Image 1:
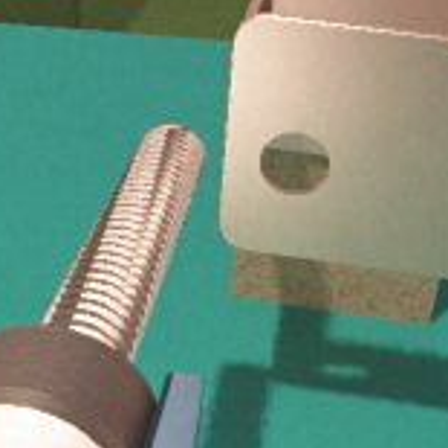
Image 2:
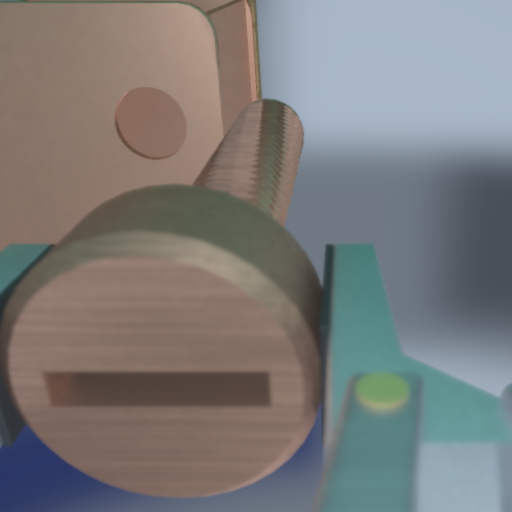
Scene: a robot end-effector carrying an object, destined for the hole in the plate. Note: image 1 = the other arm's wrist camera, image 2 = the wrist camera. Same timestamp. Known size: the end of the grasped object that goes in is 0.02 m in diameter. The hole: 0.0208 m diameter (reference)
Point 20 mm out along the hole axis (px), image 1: [288, 197]
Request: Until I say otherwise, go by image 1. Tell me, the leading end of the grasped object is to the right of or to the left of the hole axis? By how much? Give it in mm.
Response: 34.7 mm left
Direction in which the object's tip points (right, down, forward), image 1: [0.11, -0.44, 0.89]
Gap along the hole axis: 5.7 mm
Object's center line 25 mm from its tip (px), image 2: [259, 157]
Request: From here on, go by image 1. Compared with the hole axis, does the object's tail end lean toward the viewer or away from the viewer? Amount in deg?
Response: 0 degrees
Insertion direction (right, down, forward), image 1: [0.11, -0.44, 0.89]
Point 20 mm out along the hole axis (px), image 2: [130, 141]
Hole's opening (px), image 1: [294, 164]
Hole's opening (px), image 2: [150, 124]
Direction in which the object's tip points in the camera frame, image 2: [0.00, -0.48, 0.88]
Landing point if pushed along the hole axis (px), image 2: [272, 128]
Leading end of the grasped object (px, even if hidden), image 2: [270, 133]
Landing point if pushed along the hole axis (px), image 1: [177, 144]
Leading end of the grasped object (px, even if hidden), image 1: [173, 153]
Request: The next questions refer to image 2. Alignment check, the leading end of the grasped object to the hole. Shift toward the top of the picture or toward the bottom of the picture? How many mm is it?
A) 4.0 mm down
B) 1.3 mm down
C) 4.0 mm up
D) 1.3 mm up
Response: D
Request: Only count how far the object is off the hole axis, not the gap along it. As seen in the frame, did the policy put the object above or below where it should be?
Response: Below
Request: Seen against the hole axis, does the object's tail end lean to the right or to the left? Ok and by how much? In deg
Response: 0 degrees
